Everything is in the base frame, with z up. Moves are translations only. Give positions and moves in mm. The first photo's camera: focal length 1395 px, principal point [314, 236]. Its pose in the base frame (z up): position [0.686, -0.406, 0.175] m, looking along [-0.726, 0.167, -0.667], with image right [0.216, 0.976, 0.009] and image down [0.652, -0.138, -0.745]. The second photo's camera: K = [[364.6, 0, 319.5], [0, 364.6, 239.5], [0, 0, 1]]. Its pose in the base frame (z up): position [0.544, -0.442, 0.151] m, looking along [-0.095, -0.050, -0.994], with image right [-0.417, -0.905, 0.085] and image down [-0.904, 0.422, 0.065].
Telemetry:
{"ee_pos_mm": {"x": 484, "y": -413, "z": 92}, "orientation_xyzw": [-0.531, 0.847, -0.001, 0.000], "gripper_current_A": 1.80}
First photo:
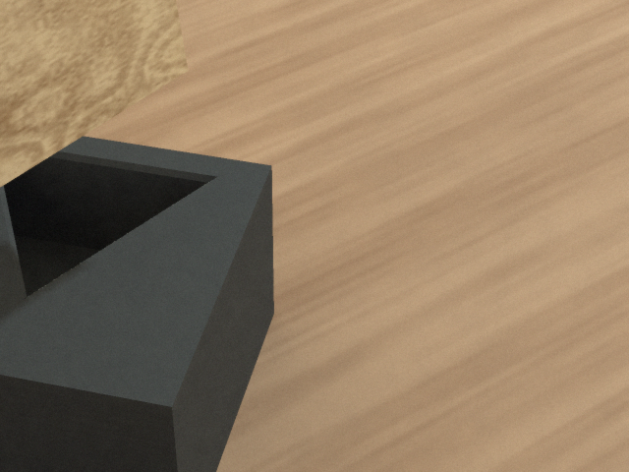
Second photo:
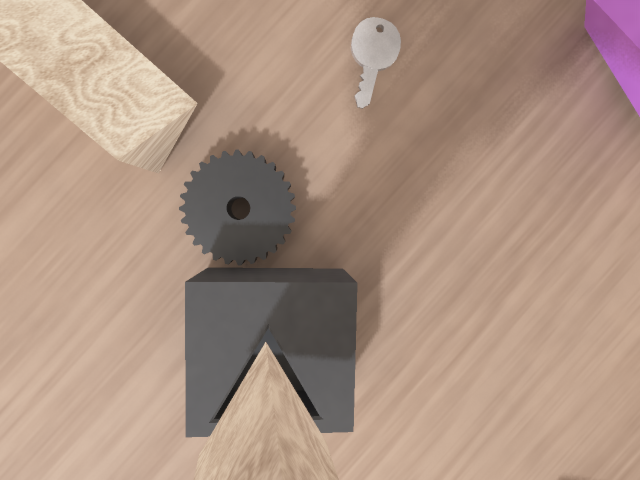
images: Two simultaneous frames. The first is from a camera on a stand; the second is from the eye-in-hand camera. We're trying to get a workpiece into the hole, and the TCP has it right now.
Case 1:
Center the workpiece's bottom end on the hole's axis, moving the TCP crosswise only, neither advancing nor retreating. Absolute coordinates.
{"x": 481, "y": -411, "z": 92}
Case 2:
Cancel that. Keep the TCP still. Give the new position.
{"x": 484, "y": -413, "z": 92}
